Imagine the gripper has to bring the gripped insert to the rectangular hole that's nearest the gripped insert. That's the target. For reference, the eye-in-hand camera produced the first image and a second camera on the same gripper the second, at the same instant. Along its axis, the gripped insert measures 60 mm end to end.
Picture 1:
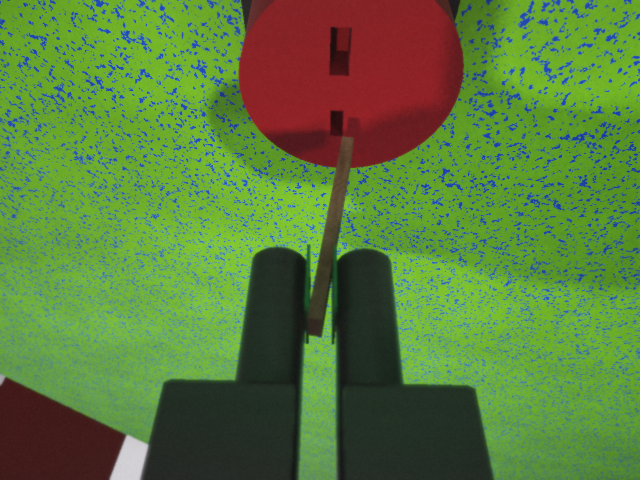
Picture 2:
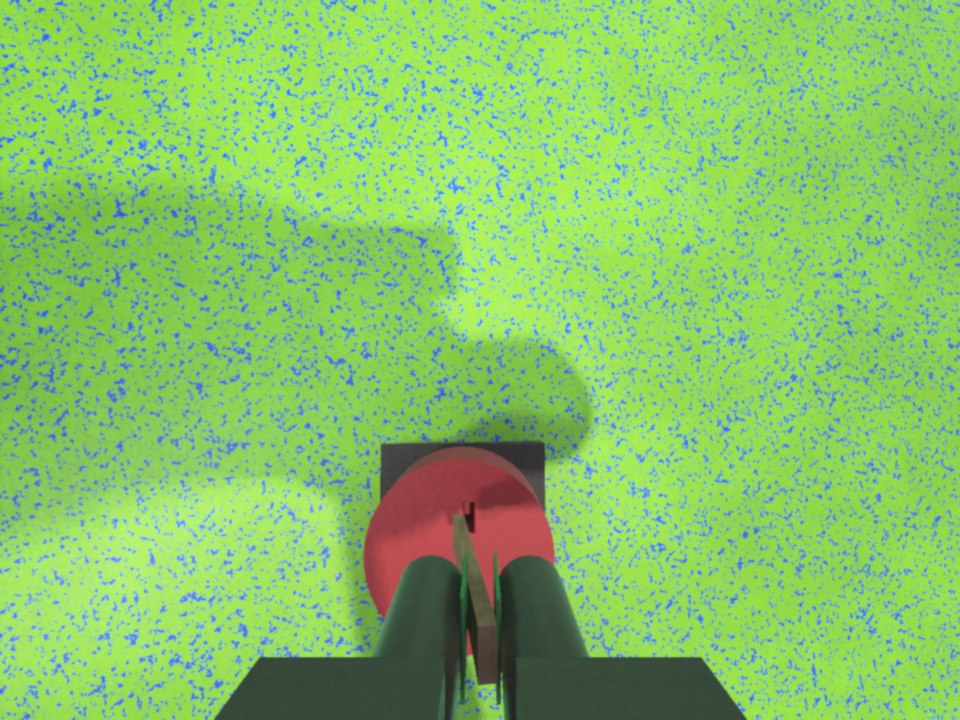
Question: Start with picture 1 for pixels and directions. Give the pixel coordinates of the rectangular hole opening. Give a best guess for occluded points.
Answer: [336, 124]
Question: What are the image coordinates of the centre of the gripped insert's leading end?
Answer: [347, 149]
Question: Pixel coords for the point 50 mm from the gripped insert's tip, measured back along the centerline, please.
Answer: [321, 289]
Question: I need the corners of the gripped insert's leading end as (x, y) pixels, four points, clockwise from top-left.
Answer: [342, 136], [353, 137], [351, 161], [340, 160]
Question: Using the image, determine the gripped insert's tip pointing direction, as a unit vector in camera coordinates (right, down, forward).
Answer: [0.16, -0.80, 0.57]
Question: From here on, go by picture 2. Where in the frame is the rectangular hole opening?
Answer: [468, 517]
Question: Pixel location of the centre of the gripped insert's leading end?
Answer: [457, 529]
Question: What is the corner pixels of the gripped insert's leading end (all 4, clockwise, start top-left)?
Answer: [452, 514], [463, 513], [463, 545], [452, 545]
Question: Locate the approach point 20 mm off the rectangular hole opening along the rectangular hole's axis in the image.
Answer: [466, 539]
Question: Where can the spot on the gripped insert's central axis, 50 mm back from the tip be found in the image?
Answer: [479, 620]
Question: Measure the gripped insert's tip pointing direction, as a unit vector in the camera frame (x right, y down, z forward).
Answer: [-0.14, 0.06, 0.99]
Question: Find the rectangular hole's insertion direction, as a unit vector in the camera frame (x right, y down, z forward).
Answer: [0.00, 0.06, 1.00]
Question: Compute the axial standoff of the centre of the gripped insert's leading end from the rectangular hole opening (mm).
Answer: 12 mm
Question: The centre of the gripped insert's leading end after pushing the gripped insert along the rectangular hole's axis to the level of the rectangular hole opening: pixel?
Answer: [459, 517]
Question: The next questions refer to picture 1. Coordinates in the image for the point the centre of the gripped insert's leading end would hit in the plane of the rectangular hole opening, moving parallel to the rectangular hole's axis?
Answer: [346, 124]
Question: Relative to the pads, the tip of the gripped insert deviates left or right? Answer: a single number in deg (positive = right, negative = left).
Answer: 8
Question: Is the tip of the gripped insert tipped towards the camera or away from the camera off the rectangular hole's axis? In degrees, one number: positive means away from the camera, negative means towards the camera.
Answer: 1
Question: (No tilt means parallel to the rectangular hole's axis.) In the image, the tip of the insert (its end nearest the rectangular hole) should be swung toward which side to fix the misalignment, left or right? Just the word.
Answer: left
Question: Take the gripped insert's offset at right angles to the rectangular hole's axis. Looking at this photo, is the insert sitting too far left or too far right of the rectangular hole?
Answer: It's sitting too far right.
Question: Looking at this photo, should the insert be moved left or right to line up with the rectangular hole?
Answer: It should be moved left.
